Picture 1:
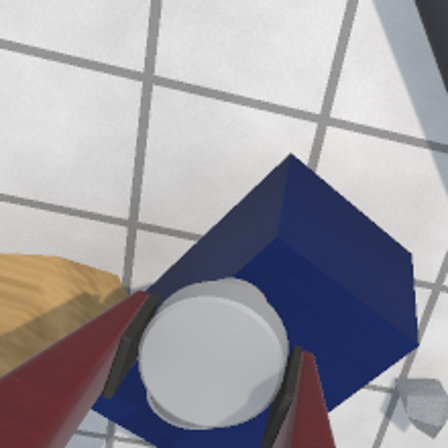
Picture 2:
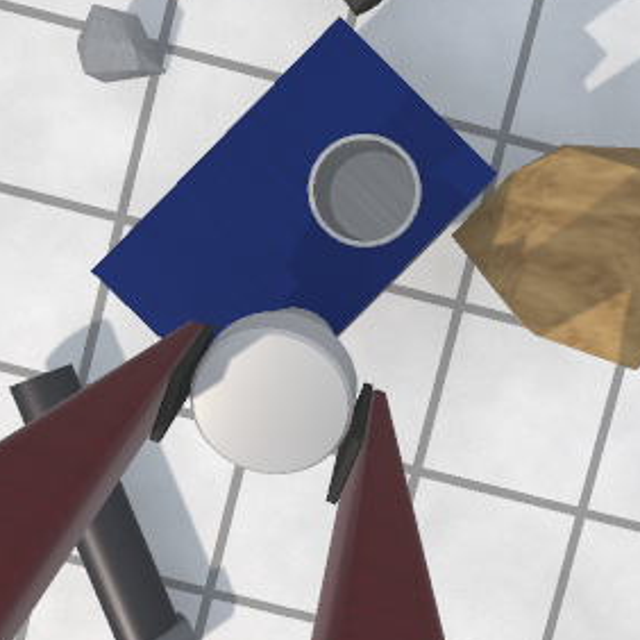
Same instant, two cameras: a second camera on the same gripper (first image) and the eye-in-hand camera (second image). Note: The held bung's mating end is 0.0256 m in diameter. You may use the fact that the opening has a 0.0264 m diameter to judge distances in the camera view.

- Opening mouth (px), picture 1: (192, 398)
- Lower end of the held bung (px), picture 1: (232, 313)
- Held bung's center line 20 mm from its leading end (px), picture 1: (219, 343)
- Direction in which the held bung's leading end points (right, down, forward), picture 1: [-0.02, -0.33, 0.94]
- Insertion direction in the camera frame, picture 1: [-0.02, -0.58, 0.81]
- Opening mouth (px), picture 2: (364, 190)
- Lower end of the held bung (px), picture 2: (294, 347)
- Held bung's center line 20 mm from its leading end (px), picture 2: (281, 380)
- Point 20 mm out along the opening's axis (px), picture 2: (356, 185)
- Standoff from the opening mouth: 6.4 mm
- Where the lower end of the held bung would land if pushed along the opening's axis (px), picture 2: (299, 344)
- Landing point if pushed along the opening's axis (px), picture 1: (235, 299)
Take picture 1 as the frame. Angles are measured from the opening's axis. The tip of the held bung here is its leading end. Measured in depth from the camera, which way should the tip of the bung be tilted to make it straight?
Toward the camera
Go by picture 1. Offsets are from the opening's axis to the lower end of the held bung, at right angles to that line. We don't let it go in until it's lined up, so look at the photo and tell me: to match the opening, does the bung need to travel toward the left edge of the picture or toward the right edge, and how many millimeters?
Toward the left edge, 5.6 mm
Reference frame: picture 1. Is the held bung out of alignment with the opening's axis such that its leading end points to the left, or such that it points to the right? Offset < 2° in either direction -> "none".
Right
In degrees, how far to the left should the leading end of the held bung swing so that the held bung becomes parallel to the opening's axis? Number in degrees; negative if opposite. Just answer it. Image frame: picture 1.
5
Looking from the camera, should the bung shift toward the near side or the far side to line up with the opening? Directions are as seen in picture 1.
Far side
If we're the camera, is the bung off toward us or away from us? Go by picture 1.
toward us
